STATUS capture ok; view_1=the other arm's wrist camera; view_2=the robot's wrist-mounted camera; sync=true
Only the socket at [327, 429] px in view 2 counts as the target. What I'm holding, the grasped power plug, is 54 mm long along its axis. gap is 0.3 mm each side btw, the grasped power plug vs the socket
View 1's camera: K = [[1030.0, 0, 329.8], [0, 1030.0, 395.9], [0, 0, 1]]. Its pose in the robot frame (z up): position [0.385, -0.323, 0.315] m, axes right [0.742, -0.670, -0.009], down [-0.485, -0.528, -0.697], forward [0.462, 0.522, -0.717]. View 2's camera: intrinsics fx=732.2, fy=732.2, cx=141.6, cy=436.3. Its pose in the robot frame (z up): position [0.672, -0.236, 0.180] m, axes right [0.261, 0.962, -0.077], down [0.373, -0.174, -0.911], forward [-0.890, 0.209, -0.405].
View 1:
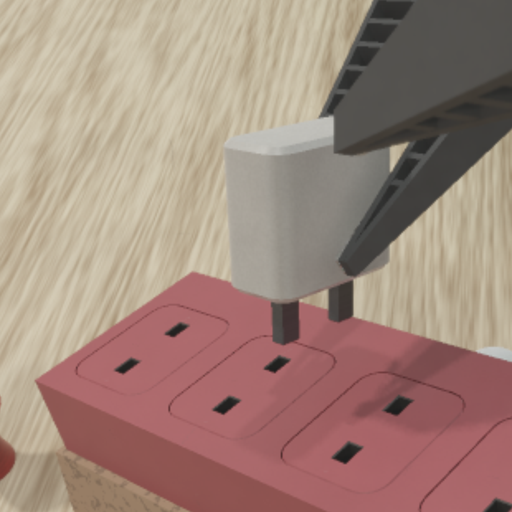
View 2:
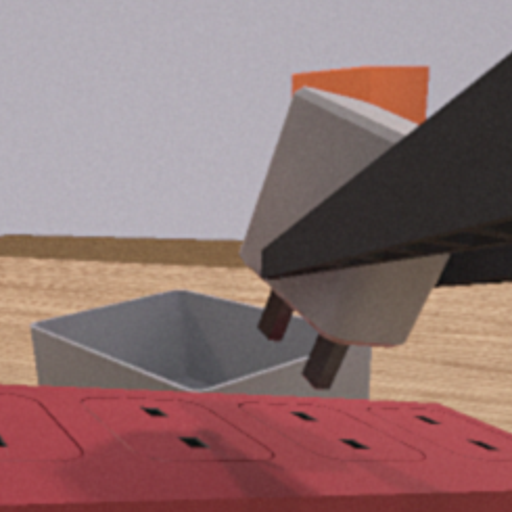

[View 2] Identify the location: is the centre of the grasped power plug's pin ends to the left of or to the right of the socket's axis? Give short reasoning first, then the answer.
Tip at [290, 358], socket at [327, 429]
Gap along the axis ≈ 20.3 mm
Pushed straight in, it lands at [272, 439]
Its miss has a component of 51.6 px to the left
Scale that way ≈ 4.01 px/mm
Offset = 51.6 / 4.01 = 12.9 mm
So: left

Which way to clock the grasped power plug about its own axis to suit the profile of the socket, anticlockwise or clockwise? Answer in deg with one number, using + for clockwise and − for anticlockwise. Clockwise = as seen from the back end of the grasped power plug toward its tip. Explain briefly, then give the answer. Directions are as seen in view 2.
Across its tip, its midline runs from [283, 358] to [297, 359]
Matched to the socket, that would run from [283, 358] to [297, 359]
So it's rolled about 0°
So: 0

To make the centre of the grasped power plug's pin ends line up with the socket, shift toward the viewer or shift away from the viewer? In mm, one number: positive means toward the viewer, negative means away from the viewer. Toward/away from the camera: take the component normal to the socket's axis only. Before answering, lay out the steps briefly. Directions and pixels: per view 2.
View 2: tip at [290, 358], socket at [327, 429]
View 1: tip at [314, 330], socket at [252, 384]
Let g be the gap along the axis, d the offset away from view 2's camera, and s the offset to the right in view 2
s ≈ -12.9 mm
In view 2 it looks 14.2 mm out along the axis: 0.97 g + 0.25 d + 0.01 s = 14.2
In view 1 it looks 20.6 mm across the axis (right is positive): -1.0 d + 0.05 s = 20.6
Solving: g = 20.2 mm, d = -21.2 mm
So: -21.2

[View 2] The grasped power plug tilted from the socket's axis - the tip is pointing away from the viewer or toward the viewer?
away
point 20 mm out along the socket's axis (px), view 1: [235, 328]
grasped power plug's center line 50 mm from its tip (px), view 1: [309, 146]
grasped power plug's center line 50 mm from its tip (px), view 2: [380, 140]
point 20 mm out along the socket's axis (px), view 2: [345, 356]
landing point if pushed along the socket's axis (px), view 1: [329, 388]

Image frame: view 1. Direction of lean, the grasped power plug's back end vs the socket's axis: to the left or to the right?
right

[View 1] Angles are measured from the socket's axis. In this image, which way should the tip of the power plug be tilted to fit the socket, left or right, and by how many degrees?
Right, 13 degrees
